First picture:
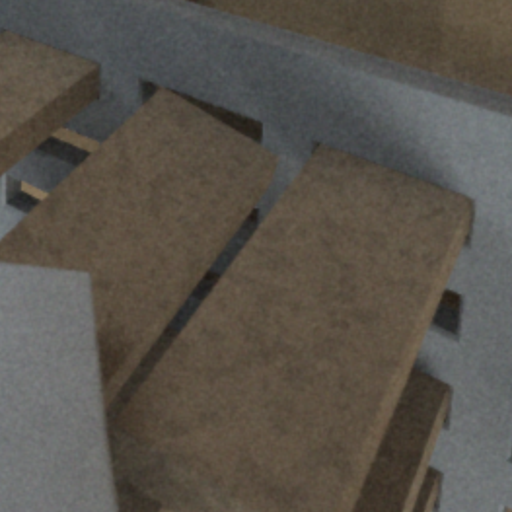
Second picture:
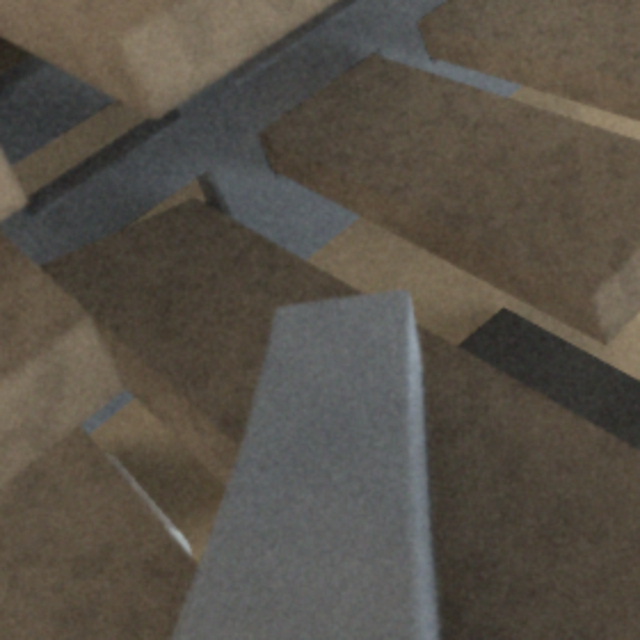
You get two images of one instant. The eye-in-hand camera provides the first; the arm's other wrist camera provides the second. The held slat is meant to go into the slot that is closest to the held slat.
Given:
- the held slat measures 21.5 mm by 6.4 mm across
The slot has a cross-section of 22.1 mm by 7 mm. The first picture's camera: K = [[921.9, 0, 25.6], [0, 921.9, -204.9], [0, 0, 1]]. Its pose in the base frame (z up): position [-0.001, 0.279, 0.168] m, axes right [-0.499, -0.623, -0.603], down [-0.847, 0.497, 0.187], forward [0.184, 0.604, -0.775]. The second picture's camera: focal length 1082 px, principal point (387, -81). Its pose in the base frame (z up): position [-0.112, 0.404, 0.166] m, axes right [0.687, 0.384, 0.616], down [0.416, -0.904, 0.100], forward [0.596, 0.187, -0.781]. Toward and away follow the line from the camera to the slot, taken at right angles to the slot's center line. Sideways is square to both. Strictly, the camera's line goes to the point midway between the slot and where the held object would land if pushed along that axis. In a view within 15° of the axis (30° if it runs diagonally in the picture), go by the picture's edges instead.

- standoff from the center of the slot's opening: 0.3 mm

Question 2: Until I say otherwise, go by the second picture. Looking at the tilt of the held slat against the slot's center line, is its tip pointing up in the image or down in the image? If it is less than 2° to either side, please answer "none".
none

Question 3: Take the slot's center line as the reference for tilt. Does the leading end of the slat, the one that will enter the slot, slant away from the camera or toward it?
away

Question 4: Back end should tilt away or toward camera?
away
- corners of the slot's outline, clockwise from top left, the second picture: (62, 275), (208, 172), (226, 213), (84, 318)
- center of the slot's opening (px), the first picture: (198, 120)
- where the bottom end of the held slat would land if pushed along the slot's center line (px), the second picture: (123, 251)

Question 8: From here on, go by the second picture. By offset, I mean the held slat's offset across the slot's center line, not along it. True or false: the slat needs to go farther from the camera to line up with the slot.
True

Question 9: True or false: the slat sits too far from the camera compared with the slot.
False
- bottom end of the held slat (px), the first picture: (215, 134)
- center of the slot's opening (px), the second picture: (148, 243)
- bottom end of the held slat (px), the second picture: (124, 252)
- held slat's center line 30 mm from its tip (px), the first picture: (118, 242)
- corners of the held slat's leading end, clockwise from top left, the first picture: (163, 85), (280, 155), (269, 186), (155, 115)

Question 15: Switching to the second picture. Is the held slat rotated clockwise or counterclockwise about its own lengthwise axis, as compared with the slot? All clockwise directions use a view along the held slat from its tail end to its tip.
clockwise

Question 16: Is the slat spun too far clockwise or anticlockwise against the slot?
clockwise
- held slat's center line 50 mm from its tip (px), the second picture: (353, 422)
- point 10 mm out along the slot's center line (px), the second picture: (184, 270)
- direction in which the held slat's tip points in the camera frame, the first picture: [0.61, -0.22, 0.76]
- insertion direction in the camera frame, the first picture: [0.60, -0.19, 0.78]

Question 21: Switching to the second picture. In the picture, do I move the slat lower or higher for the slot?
Move it higher in the picture.

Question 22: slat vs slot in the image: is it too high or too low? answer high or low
low
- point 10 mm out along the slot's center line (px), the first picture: (169, 149)
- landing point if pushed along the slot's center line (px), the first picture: (215, 133)

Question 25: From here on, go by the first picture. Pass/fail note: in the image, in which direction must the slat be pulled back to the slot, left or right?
Left

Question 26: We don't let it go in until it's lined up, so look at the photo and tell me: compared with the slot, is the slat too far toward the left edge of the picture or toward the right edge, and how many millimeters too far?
Toward the right edge, 3.4 mm

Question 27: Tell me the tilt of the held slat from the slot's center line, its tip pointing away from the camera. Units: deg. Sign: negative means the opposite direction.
-2

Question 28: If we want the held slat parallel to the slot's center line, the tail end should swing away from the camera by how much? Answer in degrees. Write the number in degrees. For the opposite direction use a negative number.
-2
